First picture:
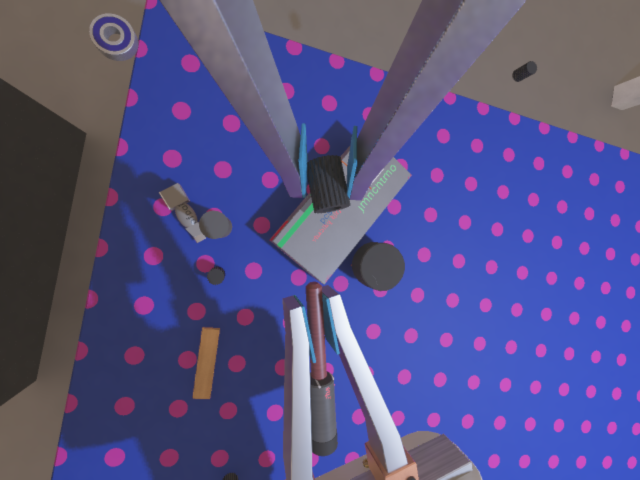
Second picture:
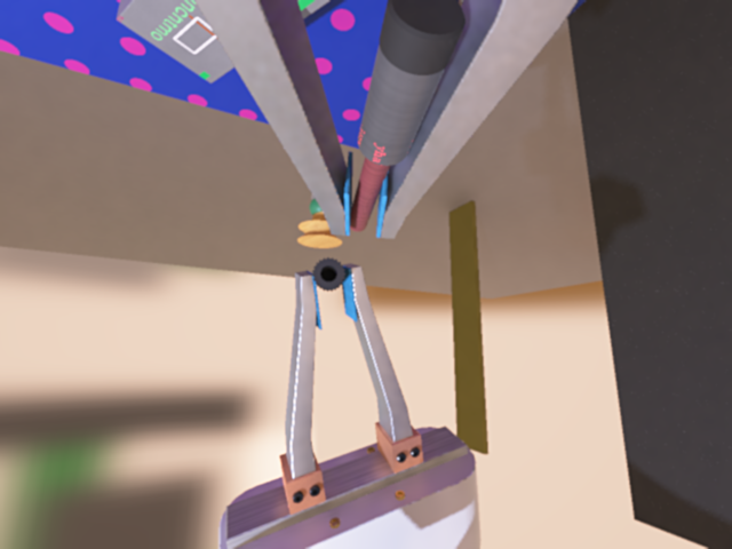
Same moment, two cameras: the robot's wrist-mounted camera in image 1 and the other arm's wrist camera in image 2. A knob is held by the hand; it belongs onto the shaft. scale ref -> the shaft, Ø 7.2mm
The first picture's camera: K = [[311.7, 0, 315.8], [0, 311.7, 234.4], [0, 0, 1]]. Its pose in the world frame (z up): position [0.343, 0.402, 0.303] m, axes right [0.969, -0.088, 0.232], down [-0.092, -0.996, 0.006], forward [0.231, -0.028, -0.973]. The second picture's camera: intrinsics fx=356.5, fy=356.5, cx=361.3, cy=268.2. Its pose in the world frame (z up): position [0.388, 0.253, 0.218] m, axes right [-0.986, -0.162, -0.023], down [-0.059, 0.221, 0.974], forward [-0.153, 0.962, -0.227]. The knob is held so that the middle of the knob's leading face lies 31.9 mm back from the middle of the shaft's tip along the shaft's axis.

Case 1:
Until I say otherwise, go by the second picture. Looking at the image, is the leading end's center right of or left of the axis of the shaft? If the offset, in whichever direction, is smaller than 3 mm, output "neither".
Left

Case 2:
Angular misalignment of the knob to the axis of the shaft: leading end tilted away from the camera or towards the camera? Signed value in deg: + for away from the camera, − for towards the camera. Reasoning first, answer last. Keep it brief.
Leading end at (328, 273)
10 mm back along its center line: (329, 275)
If it were straight, that would be at (327, 280)
The difference has a component of 5.4 px away from the camera
At about 2.01 px/mm, that's 5.4 / 2.01 = 2.7 mm
Its tail end leans asin(2.7 / 10) = 16° that way, so its leading end points towards the camera
Answer: -16

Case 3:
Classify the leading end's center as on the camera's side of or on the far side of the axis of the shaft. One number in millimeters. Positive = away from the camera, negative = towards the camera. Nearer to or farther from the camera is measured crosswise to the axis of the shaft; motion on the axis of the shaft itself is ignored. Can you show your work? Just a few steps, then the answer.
The second picture: leading end at (328, 273), shaft at (356, 224)
The first picture: leading end at (332, 209), shaft at (313, 283)
Let g be the gap along the axis, d the offset away from the second picture's camera, and s the offset to the right in the second picture
s ≈ -5.4 mm
In the second picture it looks 24.3 mm out along the axis: 0.48 g - 0.88 d - 0.04 s = 24.3
In the first picture it looks 28.3 mm out along the axis: 0.95 g + 0.27 d - 0.13 s = 28.3
Solving: g = 31.9 mm, d = -10.0 mm
Answer: -10.0
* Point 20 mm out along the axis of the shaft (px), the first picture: (310, 237)
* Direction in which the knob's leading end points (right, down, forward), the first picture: [0.19, 0.98, -0.08]
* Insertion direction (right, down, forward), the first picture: [0.06, 0.99, 0.15]
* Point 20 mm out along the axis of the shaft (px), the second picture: (349, 246)
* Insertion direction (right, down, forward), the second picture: [0.16, -0.35, -0.92]
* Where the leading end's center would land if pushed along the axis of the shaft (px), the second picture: (335, 244)
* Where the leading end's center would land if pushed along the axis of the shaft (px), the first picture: (336, 286)
